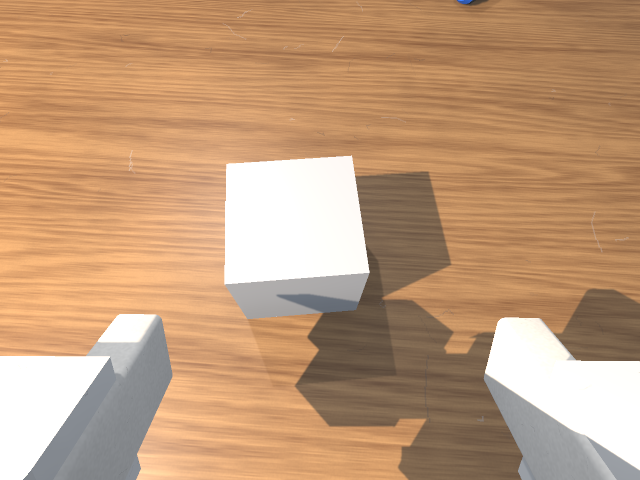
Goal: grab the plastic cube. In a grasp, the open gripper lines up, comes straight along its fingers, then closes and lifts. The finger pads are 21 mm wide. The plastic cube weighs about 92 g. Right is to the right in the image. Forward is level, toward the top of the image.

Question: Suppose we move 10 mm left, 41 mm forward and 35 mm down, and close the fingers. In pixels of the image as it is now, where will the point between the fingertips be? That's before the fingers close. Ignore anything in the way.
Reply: (299, 254)

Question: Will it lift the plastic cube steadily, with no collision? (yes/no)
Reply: yes

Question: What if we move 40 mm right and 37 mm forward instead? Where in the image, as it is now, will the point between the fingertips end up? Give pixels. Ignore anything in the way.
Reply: (460, 221)

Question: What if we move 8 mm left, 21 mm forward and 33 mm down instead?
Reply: (302, 303)

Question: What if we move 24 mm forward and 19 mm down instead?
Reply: (326, 284)
